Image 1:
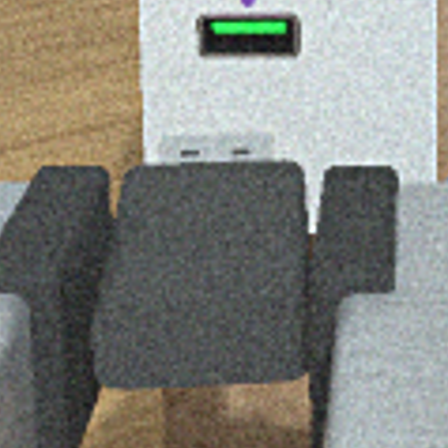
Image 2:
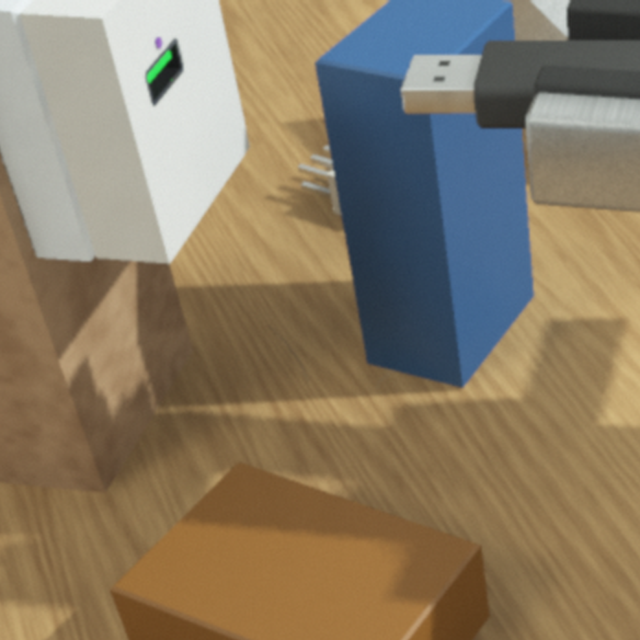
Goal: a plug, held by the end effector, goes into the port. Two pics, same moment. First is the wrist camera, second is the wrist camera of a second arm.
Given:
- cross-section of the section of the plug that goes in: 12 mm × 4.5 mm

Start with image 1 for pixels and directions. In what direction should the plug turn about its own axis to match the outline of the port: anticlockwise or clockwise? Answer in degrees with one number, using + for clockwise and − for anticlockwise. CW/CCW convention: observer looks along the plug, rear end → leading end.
0

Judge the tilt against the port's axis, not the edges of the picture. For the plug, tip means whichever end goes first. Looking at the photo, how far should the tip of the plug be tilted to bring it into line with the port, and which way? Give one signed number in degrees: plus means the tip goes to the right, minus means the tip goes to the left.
5°

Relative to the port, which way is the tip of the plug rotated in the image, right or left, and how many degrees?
Left, 5 degrees

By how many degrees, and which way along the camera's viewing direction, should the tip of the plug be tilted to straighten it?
3° toward the camera

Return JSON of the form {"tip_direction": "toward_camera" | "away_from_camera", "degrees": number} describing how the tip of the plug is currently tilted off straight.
{"tip_direction": "away_from_camera", "degrees": 3}

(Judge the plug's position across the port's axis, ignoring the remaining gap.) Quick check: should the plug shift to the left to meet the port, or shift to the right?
It should shift to the left.

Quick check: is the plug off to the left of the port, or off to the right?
It's off to the right.
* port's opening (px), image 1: [248, 35]
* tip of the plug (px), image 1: [217, 153]
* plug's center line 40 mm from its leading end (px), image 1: [205, 327]
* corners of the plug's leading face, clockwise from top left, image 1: [161, 135], [273, 131], [273, 171], [162, 175]
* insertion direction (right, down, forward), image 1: [0.00, -0.20, 0.98]
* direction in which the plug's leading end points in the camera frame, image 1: [-0.10, -0.18, 0.98]
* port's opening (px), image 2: [164, 71]
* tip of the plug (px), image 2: [408, 84]
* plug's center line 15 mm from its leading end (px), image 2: [500, 83]
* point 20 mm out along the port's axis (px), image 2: [280, 79]
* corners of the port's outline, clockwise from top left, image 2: [175, 41], [181, 67], [153, 102], [146, 75]
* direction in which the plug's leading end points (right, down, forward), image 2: [-1.00, -0.01, 0.04]
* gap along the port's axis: 4.14 cm
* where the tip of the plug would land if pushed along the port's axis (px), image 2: [167, 68]
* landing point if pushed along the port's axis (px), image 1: [256, 35]

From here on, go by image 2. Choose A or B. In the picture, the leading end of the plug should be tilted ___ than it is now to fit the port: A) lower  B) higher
B

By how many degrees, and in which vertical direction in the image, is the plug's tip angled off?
4° down
